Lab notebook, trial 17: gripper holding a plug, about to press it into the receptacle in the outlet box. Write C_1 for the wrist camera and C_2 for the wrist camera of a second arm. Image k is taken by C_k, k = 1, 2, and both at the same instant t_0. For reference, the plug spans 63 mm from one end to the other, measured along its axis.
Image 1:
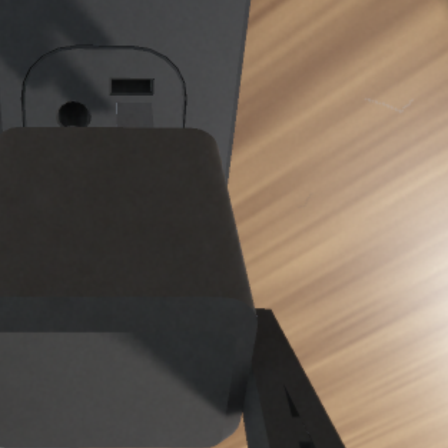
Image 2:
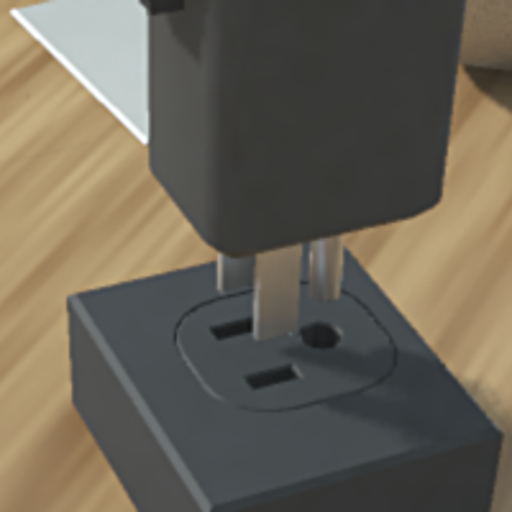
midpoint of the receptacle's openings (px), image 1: (104, 116)
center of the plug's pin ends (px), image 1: (104, 135)
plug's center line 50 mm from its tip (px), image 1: (106, 323)
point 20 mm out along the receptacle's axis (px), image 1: (104, 172)
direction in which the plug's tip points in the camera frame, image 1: [-0.02, -0.63, 0.78]
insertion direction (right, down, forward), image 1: [-0.03, -0.62, 0.78]
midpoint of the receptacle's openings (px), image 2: (286, 344)
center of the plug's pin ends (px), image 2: (288, 303)
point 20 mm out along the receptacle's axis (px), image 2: (292, 230)
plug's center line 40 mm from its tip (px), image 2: (301, 49)
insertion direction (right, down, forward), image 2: [-0.05, 0.69, 0.72]
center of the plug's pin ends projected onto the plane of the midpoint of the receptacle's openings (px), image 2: (285, 344)
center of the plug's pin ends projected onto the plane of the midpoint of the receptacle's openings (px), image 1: (104, 116)

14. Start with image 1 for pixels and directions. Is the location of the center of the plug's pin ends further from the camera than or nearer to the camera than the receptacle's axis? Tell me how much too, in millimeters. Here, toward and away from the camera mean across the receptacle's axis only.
nearer, 0.1 mm

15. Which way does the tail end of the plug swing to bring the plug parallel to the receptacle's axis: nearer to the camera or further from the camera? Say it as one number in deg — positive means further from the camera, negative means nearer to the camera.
-0.4
